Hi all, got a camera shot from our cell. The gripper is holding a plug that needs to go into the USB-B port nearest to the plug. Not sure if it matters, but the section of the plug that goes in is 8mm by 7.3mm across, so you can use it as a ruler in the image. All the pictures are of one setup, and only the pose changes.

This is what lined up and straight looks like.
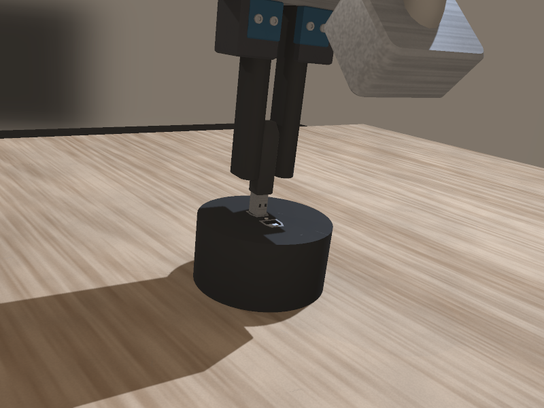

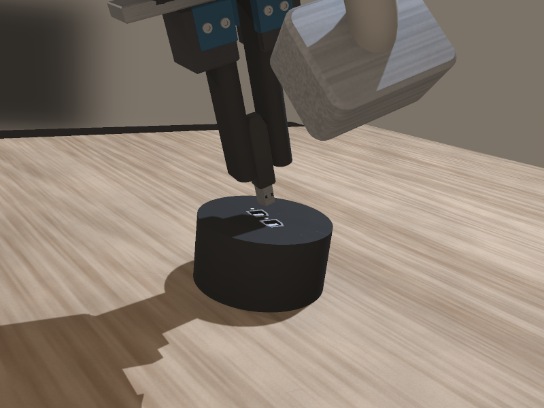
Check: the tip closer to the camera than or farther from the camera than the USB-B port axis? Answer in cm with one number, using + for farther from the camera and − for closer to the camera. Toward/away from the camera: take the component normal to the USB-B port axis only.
-0.1
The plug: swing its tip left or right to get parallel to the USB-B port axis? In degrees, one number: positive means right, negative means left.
-14
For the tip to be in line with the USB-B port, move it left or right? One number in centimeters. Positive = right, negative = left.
-0.4
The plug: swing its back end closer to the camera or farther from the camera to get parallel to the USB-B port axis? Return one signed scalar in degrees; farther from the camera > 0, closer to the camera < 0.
+16
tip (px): (267, 201)
